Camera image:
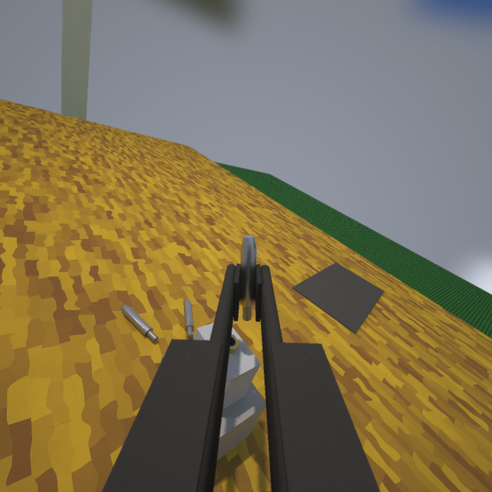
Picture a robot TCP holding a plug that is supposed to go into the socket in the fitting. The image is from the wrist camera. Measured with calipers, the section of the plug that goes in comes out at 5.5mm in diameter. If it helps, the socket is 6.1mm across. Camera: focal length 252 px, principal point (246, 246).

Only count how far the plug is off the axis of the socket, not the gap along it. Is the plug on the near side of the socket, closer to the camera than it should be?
No
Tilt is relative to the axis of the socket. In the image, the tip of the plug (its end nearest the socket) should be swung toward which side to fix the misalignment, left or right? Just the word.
left
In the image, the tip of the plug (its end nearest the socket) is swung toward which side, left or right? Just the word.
right
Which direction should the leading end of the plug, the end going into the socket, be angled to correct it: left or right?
left
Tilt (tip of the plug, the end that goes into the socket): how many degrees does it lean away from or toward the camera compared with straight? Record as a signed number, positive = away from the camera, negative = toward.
-4°
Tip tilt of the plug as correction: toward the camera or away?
As correction, the tip should be tilted 4° away from the camera.
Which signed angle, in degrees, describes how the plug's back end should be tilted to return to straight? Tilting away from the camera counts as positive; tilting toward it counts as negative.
-4°
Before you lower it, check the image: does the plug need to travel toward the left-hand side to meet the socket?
Yes
